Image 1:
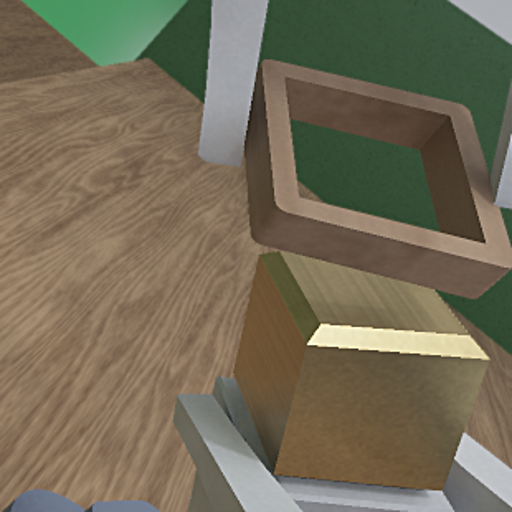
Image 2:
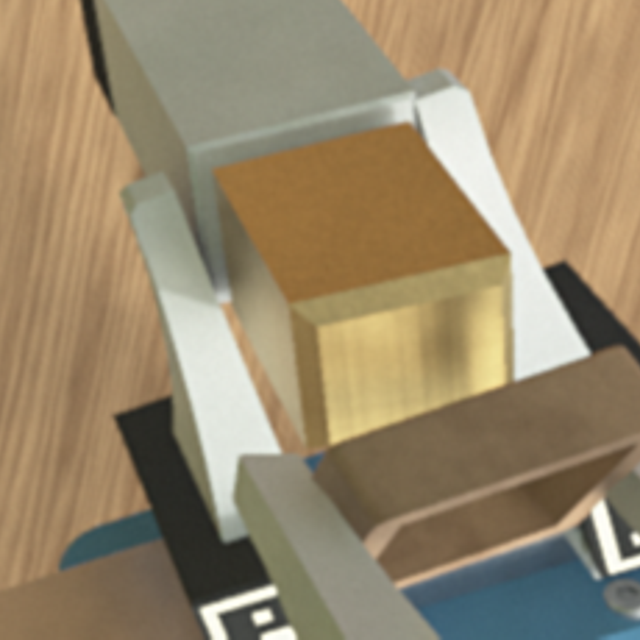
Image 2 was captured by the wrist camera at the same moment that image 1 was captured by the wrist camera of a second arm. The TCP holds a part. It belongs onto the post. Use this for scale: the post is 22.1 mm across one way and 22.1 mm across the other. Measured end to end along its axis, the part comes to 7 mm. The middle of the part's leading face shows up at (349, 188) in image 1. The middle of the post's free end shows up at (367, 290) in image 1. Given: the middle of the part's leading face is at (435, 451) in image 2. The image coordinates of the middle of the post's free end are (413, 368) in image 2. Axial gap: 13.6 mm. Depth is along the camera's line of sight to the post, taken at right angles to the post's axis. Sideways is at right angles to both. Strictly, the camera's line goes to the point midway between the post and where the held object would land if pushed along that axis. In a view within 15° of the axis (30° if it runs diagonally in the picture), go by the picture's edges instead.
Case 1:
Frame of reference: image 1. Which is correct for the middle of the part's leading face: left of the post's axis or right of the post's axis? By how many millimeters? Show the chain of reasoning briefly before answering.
Leading end at (349, 188), post at (367, 290)
Gap along the axis ≈ 13.6 mm
Pushed straight on, it lands at (327, 271)
Its miss has a component of 43.2 px left
Scale that way ≈ 8.22 px/mm
Offset = 43.2 / 8.22 = 5.3 mm
Answer: left, 5.3 mm
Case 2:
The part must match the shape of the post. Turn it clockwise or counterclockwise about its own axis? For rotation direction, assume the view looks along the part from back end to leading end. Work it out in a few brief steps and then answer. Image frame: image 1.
Across its leading end, its midline runs from (244, 162) to (457, 215)
Matched to the post, that would run from (245, 170) to (454, 207)
So it's rolled about 6° clockwise
Answer: counterclockwise
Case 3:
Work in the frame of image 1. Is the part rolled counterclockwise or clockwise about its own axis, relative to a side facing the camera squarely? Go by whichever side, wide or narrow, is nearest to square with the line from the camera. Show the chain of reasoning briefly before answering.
Across its leading end, its midline runs from (244, 162) to (457, 215)
Square to the camera, that would run from (256, 128) to (452, 255)
So it's rolled about 31° counterclockwise
Answer: counterclockwise
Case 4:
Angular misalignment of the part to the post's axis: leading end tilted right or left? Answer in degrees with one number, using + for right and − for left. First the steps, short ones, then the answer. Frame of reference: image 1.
Leading end at (349, 188)
10 mm back along its center line: (388, 141)
If it were straight, that would be at (366, 122)
The difference has a component of 26.7 px right
At about 8.82 px/mm, that's 26.7 / 8.82 = 3.0 mm
Its back end leans asin(3.0 / 10) = 17° that way, so its leading end points left
Answer: -17
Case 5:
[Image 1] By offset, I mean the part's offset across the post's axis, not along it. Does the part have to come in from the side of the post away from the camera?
Yes
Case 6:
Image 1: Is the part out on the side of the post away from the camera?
Yes
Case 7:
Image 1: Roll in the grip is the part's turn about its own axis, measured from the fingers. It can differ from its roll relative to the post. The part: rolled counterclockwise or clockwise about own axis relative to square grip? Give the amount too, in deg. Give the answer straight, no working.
counterclockwise, 9 degrees
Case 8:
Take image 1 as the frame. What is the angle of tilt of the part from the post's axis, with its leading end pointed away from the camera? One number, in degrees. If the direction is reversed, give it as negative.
17
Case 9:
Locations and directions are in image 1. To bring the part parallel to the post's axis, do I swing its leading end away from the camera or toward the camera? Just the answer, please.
toward
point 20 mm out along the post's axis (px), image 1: (403, 162)
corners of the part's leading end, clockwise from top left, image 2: (327, 444), (627, 340), (527, 457), (268, 547)
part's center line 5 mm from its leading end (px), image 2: (467, 501)
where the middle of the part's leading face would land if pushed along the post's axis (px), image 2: (372, 349)
